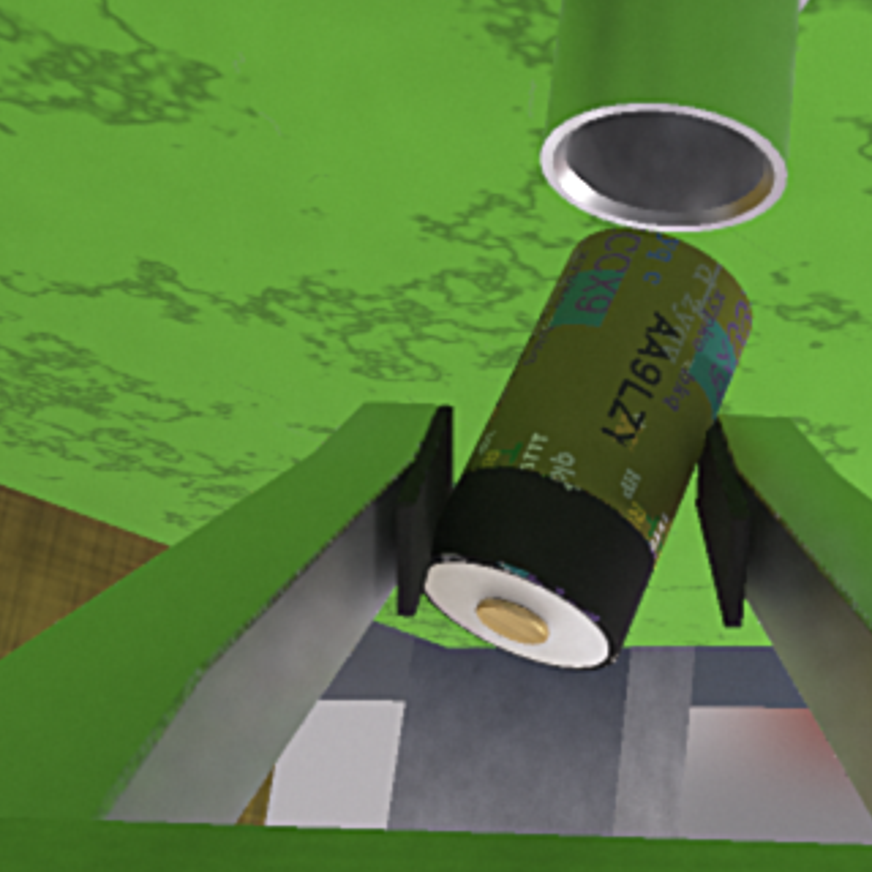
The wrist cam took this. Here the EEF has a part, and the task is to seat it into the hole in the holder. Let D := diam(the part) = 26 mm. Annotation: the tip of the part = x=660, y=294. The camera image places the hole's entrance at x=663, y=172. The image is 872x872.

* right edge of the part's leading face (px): x=753, y=324
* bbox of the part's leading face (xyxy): [570, 225, 753, 356]
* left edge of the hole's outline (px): x=563, y=163
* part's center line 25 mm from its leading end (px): x=592, y=445
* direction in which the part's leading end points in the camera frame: [0.36, -0.82, 0.45]
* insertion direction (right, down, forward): [0.10, -0.95, 0.29]
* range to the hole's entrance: 19.9 cm
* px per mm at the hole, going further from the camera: 3.7
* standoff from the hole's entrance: 19 mm
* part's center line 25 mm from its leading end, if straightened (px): x=642, y=472
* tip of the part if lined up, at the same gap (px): x=650, y=297
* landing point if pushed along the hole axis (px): x=673, y=169

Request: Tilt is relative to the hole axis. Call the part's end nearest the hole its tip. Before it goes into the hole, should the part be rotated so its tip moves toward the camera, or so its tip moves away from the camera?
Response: It should be rotated so its tip moves toward the camera.

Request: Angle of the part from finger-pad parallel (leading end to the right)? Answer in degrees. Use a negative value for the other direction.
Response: 19.8

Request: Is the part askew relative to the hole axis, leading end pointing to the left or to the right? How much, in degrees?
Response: right, 15.2 degrees

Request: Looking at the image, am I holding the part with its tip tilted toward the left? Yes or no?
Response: No
